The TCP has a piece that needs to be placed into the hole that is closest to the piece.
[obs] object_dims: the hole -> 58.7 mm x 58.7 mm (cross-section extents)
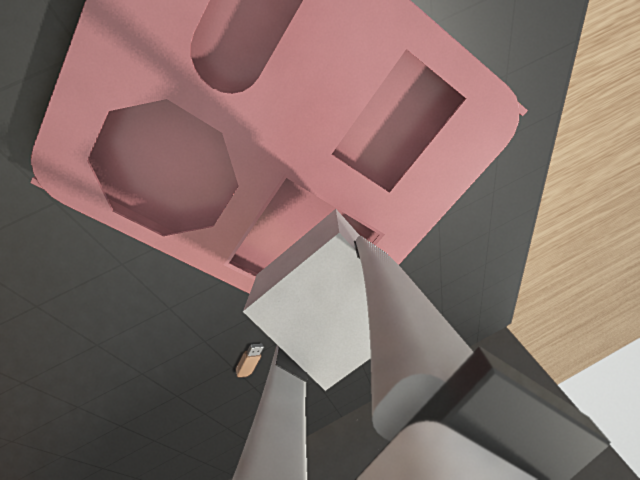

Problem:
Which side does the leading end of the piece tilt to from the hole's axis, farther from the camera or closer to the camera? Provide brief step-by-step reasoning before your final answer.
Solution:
If it were straight, the piece would be seen about 36° from end-on
It's seen about 24° from end-on
Its back end leans 36 - 24 = 12° closer to the camera, so its leading end points farther from the camera
=> Farther
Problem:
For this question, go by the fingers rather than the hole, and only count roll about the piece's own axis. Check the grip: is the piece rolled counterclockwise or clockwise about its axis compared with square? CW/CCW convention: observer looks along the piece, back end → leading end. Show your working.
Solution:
Across its leading end, its midline runs from (291, 309) to (370, 247)
Square in the fingers, that would run from (301, 317) to (360, 238)
So it's rolled about 15° clockwise
=> Clockwise
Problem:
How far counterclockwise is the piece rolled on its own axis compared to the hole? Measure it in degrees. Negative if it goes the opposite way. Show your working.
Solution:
Across its leading end, its midline runs from (291, 309) to (370, 247)
Matched to the hole, that would run from (301, 317) to (360, 238)
So it's rolled about 15° clockwise
=> -15
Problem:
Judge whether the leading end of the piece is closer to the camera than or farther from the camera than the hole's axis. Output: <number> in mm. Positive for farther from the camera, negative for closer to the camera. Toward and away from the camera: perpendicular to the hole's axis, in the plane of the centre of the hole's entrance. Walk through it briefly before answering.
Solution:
Leading end at (329, 279), hole at (303, 249)
Gap along the axis ≈ 23.5 mm
Pushed straight in, it lands at (326, 254)
Its miss has a component of 6.3 px farther from the camera
Scale that way ≈ 1.58 px/mm
Offset = 6.3 / 1.58 = 4.0 mm
=> 4.0
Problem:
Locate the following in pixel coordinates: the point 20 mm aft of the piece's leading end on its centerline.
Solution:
(330, 297)
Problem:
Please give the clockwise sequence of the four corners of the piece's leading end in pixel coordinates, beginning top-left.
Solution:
(256, 274), (335, 208), (402, 284), (324, 342)
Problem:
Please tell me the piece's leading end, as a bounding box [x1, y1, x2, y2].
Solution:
[256, 208, 402, 342]
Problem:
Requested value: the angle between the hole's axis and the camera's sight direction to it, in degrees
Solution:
31
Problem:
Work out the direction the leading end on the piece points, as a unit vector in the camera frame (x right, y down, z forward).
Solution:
[0.00, -0.32, 0.95]
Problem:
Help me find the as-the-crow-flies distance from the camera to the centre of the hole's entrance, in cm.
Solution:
21.8 cm
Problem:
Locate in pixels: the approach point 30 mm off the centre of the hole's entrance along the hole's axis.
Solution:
(305, 282)
